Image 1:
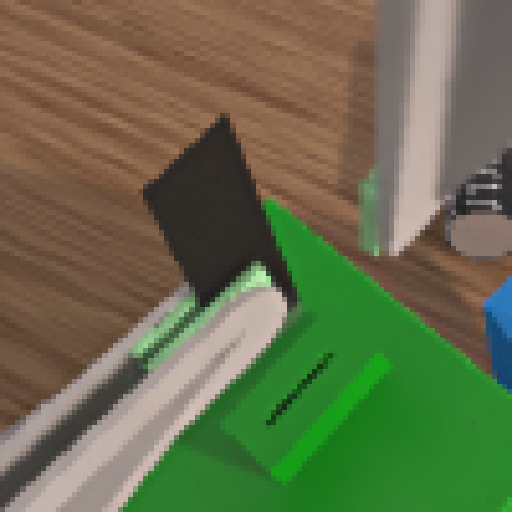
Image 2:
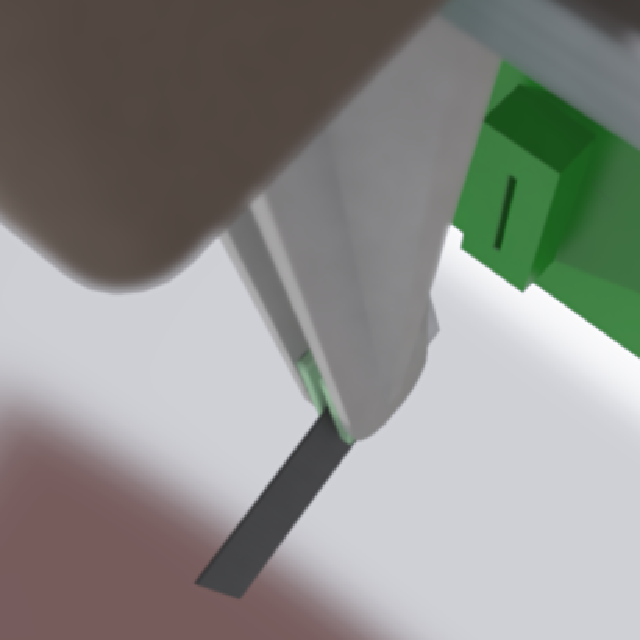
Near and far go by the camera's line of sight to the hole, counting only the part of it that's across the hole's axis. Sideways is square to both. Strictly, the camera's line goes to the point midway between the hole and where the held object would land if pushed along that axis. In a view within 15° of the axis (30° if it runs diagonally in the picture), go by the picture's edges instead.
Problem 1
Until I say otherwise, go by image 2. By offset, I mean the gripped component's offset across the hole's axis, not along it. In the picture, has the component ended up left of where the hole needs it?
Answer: No
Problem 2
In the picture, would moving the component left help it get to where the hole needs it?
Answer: Yes
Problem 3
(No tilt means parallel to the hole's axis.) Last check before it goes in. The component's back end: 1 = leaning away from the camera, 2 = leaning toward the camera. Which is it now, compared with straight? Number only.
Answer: 1
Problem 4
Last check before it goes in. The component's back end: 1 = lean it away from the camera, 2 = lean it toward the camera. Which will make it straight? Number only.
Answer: 2
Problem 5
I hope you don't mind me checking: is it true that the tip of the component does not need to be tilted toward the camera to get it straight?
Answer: Yes
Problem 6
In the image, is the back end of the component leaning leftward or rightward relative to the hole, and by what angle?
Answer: Rightward, 7°
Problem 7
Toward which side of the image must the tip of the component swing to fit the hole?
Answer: Right
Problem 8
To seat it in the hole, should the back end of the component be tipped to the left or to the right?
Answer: left
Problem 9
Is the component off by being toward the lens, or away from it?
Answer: Away from the lens, 2 mm.
